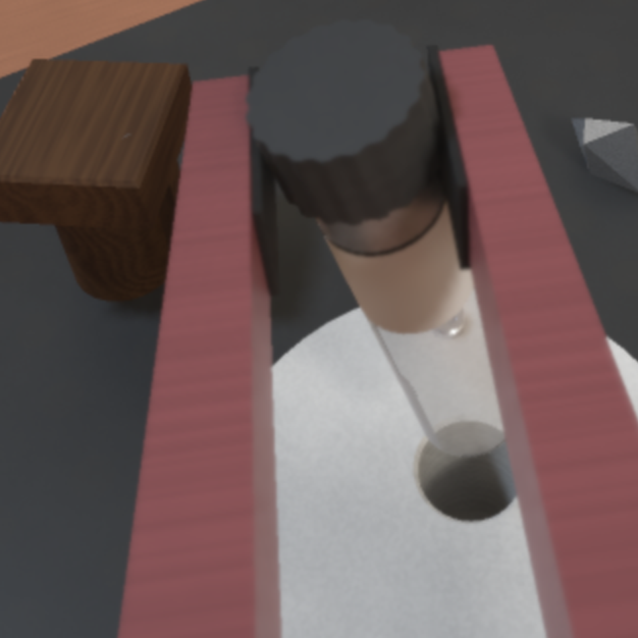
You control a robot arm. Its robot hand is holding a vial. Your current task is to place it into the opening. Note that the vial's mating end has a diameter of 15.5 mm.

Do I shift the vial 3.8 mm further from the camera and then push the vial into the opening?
No. Tilt the vial's rear end 10 degrees to the right and 5 degrees further from the camera, pivoting on its bottom. Then make that move, and slide it straight in.
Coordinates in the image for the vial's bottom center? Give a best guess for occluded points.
(470, 407)
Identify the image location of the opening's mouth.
(470, 466)
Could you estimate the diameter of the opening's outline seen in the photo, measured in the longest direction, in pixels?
105
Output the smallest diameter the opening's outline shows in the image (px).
100
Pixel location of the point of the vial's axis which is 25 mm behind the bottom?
(434, 321)
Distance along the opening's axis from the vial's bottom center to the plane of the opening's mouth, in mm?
24.3 mm
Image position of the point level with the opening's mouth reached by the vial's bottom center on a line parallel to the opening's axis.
(473, 489)
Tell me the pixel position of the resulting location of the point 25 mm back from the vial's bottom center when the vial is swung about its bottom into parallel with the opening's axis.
(467, 306)
